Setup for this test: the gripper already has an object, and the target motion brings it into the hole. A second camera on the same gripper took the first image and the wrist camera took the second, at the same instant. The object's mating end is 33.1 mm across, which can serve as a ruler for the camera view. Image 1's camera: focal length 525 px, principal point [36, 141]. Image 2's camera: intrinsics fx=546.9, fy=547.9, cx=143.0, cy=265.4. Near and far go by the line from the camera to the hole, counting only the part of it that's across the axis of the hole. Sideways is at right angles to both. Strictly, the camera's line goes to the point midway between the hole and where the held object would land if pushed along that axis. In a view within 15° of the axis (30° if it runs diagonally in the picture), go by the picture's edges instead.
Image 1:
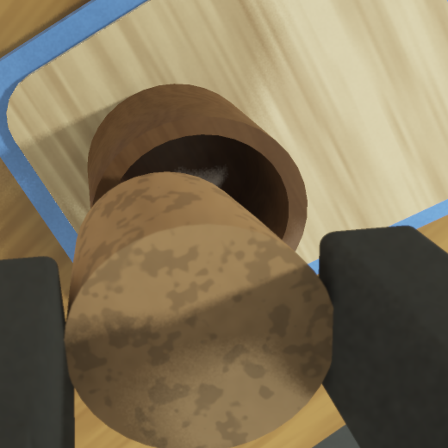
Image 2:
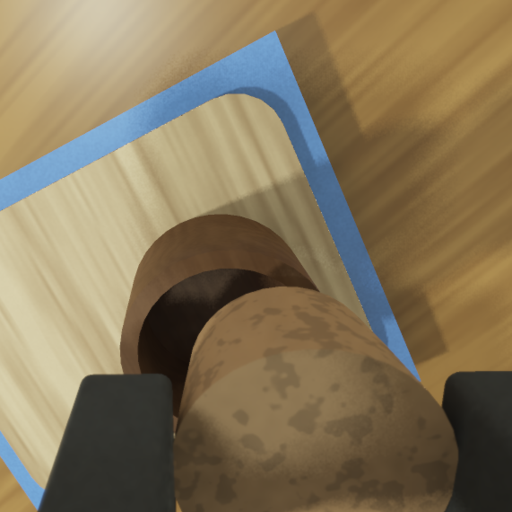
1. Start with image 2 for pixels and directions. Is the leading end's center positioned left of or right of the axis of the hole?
right
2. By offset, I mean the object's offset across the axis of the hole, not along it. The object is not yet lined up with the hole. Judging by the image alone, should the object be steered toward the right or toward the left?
Toward the left
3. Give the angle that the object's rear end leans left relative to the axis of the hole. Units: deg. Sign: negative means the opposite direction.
1.9
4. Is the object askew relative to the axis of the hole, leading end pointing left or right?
right
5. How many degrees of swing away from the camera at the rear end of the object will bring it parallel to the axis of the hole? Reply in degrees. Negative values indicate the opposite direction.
-1.1
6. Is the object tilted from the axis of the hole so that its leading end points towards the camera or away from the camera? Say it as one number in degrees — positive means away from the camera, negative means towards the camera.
-1.1
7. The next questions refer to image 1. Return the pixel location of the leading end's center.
[162, 253]
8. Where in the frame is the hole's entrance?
[197, 218]
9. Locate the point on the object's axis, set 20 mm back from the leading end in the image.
[189, 324]
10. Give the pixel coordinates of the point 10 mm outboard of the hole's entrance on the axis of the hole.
[210, 244]
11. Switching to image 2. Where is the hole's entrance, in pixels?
[227, 354]
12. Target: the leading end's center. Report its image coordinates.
[281, 371]
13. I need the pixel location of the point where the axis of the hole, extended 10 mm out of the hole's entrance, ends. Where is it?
[232, 381]
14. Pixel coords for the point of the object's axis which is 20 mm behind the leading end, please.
[303, 449]
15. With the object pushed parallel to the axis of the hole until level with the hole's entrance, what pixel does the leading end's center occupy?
[272, 346]
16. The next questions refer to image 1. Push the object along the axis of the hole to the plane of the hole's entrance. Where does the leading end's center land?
[154, 229]
